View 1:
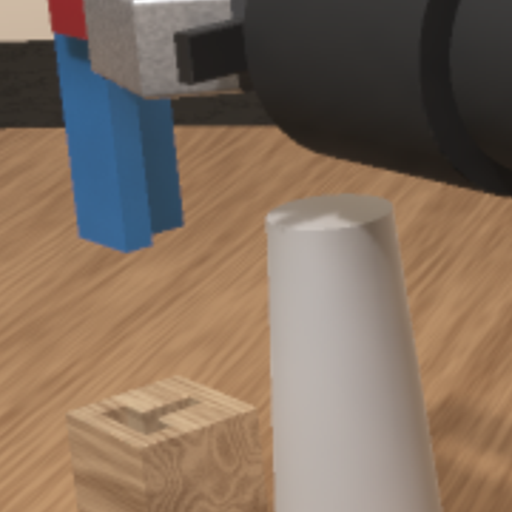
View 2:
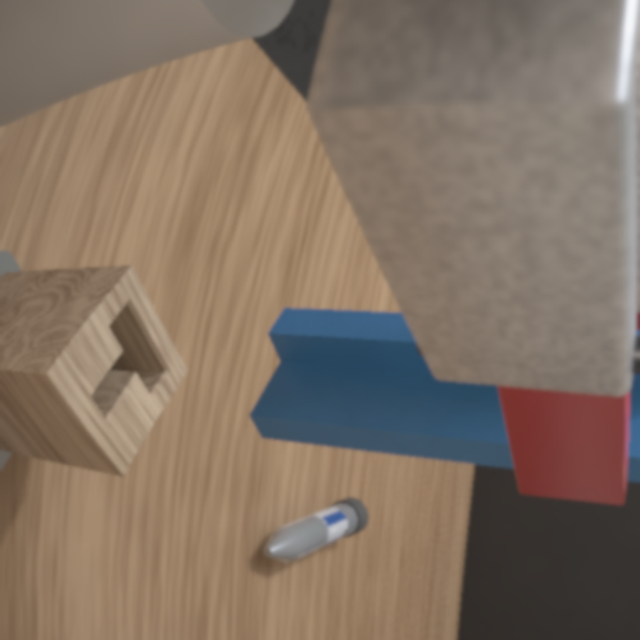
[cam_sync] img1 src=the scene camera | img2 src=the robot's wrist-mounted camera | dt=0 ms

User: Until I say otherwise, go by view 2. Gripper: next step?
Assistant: It's lined up and straight, so slide it straight in.
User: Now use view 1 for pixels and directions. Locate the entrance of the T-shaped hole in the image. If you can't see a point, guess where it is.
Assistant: (160, 409)
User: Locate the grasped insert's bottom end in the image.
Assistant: (139, 234)
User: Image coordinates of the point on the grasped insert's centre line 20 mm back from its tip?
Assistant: (132, 165)
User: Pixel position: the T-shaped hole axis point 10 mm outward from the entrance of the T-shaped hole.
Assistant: (156, 376)
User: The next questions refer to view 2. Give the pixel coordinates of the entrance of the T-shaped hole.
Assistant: (124, 371)
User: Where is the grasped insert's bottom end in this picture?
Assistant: (278, 385)
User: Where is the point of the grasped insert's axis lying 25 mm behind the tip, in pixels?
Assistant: (373, 393)
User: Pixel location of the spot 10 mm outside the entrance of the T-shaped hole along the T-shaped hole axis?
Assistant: (149, 373)
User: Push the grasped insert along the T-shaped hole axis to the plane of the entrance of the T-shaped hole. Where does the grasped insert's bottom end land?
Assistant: (124, 371)
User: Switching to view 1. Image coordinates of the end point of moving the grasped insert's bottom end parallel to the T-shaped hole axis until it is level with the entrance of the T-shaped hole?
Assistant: (160, 409)
